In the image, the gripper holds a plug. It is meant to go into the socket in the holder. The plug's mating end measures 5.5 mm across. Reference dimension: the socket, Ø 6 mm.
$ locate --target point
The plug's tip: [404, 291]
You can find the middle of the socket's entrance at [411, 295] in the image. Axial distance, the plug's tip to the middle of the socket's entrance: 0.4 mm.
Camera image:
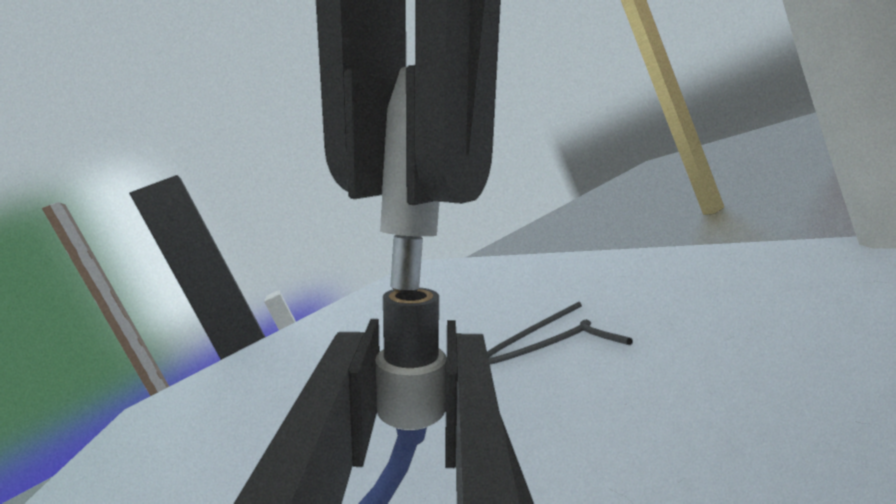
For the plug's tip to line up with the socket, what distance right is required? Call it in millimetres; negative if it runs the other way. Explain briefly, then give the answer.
Tip at [404, 291], socket at [411, 295]
Gap along the axis ≈ 0.4 mm
Pushed straight in, it lands at [404, 293]
Its miss has a component of 6.6 px left
Scale that way ≈ 5.37 px/mm
Offset = 6.6 / 5.37 = 1.2 mm
Final answer: +1.2
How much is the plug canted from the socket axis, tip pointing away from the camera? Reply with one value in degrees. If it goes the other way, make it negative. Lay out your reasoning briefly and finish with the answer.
Tip at [404, 291]
10 mm back along its center line: [408, 238]
If it were straight, that would be at [404, 239]
The difference has a component of 1.2 px away from the camera
At about 1.15 px/mm, that's 1.2 / 1.15 = 1.0 mm
Its back end leans asin(1.0 / 10) = 6° that way, so its tip points toward the camera
Final answer: -6
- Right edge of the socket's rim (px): [427, 295]
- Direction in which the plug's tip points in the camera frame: [-0.08, 0.99, 0.13]
